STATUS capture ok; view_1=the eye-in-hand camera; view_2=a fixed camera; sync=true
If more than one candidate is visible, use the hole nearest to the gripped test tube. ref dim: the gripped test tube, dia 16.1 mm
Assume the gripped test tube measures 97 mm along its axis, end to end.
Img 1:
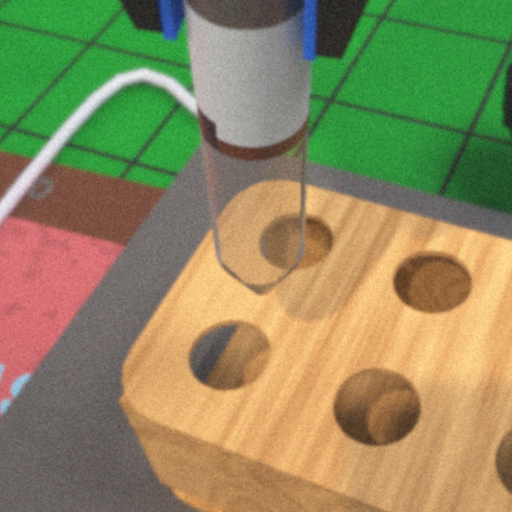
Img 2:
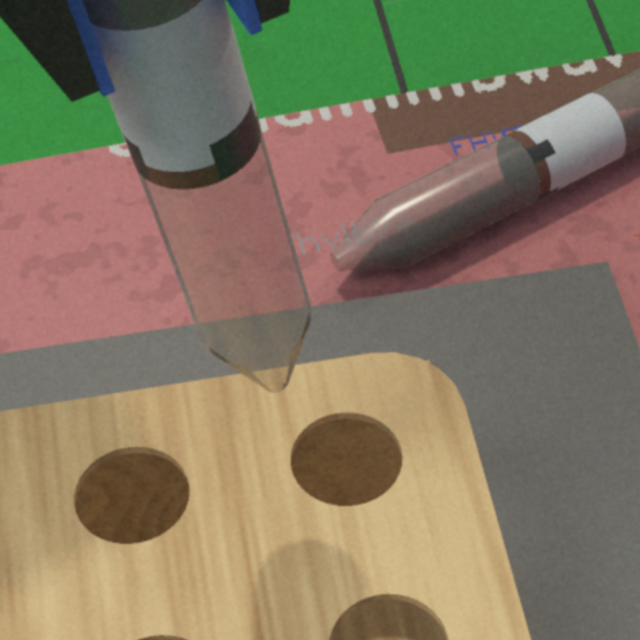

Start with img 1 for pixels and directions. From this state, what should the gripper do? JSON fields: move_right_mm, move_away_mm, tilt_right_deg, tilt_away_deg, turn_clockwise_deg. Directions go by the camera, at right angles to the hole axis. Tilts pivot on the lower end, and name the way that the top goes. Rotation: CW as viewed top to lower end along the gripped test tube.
{"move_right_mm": -9.6, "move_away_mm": 4.8, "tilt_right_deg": -4, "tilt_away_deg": 8, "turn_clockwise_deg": 0}
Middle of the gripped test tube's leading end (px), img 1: [261, 286]
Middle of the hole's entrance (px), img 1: [229, 354]
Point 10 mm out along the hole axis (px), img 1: [222, 328]
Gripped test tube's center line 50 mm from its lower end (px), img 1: [253, 111]
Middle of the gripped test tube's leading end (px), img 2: [275, 381]
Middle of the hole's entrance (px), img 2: [346, 458]
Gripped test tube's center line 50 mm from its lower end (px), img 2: [193, 133]
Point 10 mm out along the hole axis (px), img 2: [345, 423]
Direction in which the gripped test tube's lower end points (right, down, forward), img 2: [0.11, 0.60, 0.80]
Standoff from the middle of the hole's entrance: 27.0 mm
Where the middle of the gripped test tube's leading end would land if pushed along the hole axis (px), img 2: [284, 480]
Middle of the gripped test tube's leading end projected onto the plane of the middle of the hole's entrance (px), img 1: [276, 361]
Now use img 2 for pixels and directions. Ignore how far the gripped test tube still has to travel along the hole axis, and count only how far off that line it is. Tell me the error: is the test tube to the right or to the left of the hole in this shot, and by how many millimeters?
To the left, 10.2 millimeters
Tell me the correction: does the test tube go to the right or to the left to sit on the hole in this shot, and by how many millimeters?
To the right, 10.2 millimeters
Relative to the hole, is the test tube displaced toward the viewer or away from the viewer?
Toward the viewer
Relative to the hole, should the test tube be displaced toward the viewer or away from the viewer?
Away from the viewer
